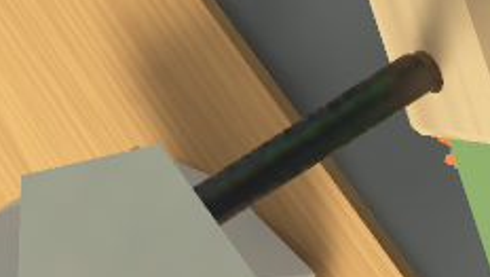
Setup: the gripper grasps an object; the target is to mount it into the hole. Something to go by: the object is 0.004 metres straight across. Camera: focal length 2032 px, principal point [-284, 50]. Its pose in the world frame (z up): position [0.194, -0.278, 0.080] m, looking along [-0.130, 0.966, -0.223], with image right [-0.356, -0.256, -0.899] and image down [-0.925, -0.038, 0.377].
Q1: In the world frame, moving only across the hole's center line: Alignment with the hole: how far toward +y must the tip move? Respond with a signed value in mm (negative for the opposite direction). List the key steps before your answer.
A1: Move toward the bottom of the picture ≈ 0.3 mm, along [-0.96, -0.29, 0.00]
Move further from the camera ≈ 0.5 mm, along [-0.29, 0.96, 0.00]
y: 0.3 × -0.29 + 0.5 × 0.96 = 0.4 mm
Answer: 0.4
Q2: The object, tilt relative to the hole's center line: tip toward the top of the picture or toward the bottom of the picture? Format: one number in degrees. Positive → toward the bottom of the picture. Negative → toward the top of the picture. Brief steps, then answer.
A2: Tip at [416, 73]
20 mm back along its center line: [243, 183]
If it were straight, that would be at [229, 159]
The difference has a component of 27.2 px toward the bottom of the picture
At about 11.59 px/mm, that's 27.2 / 11.59 = 2.3 mm
Its tail end leans asin(2.3 / 20) = 7° that way, so its tip points toward the top of the picture
Answer: -7
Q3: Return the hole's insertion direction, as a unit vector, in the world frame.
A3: [0.00, 0.00, -1.00]
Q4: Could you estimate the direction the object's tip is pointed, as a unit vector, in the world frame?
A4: [0.11, 0.04, -0.99]
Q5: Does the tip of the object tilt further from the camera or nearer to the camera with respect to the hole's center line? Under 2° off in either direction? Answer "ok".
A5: ok
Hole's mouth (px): [427, 71]
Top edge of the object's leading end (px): [404, 54]
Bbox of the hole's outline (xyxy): [411, 50, 443, 93]
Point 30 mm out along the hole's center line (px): [143, 202]
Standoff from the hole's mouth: 1.3 mm
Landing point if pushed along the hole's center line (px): [428, 67]
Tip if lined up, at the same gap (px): [415, 77]
